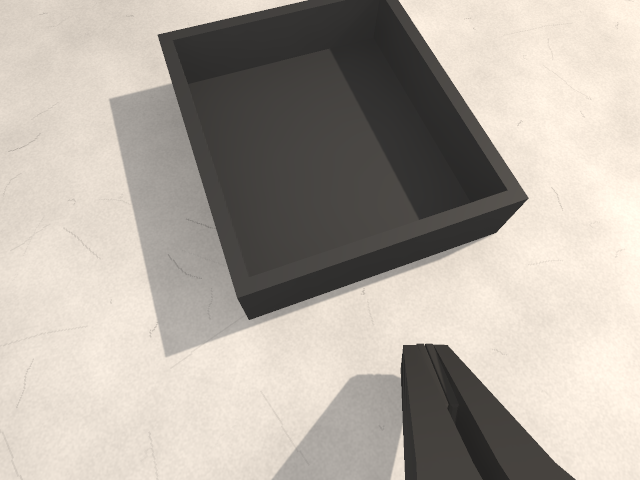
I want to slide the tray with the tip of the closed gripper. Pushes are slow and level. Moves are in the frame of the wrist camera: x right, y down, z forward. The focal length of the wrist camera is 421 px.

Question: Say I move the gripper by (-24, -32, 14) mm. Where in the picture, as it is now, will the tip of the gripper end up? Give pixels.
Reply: (325, 226)

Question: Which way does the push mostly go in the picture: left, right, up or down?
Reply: up

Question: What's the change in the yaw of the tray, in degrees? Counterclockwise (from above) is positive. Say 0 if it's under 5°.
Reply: -9

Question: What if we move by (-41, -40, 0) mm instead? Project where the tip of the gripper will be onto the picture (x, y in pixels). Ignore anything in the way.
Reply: (257, 194)

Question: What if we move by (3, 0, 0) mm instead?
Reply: (434, 354)
